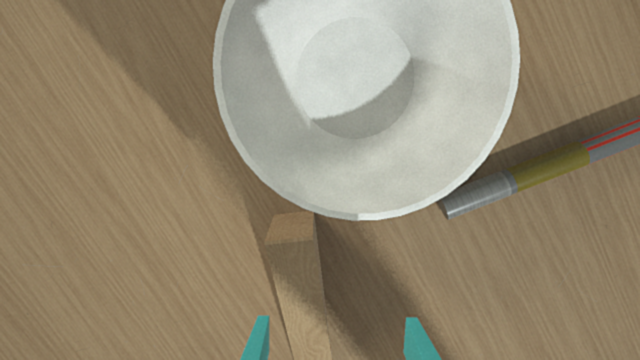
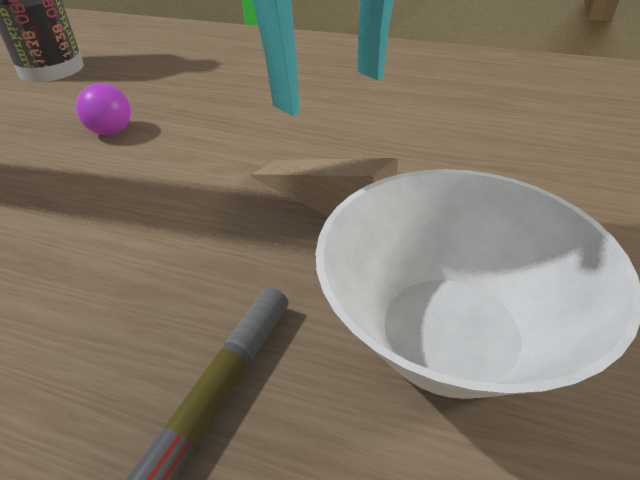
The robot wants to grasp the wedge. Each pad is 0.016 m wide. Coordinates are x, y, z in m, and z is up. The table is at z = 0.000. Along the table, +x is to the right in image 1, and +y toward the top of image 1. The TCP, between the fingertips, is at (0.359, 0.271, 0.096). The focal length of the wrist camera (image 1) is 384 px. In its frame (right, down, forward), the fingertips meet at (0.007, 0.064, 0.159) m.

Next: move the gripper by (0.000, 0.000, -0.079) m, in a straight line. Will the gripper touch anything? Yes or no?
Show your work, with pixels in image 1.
Path of the gripper's tip: (337, 334) to (330, 257)
Height above the table: 0.096 m to 0.018 m
After 0.053 m, a finger hits the wedge at (273, 261).
Answer: Yes

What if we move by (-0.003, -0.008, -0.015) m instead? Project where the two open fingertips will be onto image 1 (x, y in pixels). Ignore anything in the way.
(267, 330) and (390, 331)

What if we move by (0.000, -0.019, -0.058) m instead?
(282, 302) and (380, 303)

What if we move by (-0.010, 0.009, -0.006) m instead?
(246, 304) and (378, 307)

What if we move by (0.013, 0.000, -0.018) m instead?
(303, 309) and (424, 311)
